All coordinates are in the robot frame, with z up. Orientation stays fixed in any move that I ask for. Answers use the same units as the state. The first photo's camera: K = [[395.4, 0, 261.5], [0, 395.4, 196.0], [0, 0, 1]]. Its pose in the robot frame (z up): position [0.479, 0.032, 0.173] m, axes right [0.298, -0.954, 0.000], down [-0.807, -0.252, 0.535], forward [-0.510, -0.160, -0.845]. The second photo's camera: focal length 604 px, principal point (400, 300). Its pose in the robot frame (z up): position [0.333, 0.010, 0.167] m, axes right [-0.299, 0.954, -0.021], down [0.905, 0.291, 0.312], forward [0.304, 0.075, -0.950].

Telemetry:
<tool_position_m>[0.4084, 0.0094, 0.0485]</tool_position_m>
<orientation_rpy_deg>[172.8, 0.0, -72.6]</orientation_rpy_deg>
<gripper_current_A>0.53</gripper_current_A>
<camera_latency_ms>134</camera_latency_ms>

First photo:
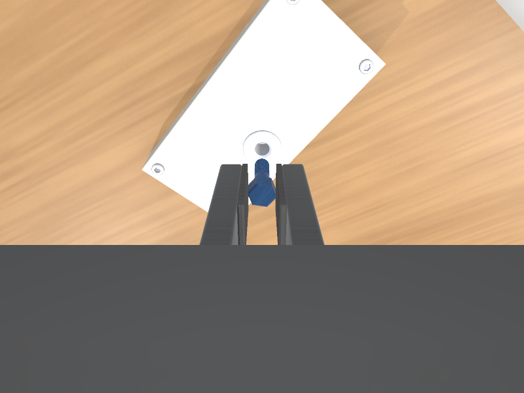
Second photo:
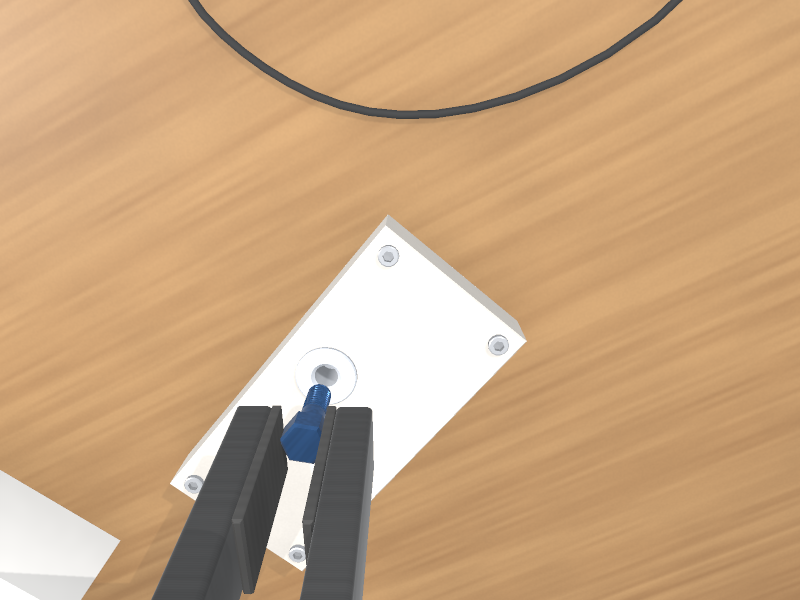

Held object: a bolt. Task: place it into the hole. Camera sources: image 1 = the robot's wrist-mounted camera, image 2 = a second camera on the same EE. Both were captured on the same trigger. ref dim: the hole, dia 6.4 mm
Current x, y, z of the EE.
[0.4084, 0.0094, 0.0485]
